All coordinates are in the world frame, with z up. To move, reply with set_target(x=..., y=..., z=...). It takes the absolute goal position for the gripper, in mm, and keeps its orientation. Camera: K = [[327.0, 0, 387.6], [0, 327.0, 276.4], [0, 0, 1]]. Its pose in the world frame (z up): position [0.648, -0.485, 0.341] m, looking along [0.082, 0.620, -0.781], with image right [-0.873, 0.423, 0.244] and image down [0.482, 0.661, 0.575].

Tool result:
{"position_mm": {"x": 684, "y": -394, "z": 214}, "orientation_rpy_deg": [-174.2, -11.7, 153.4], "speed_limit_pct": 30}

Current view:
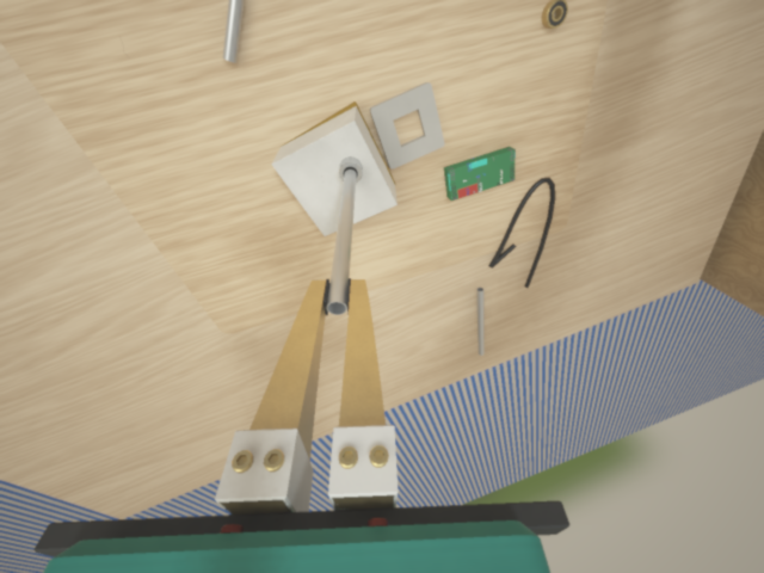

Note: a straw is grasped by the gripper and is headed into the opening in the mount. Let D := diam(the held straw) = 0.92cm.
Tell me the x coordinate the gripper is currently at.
684 mm
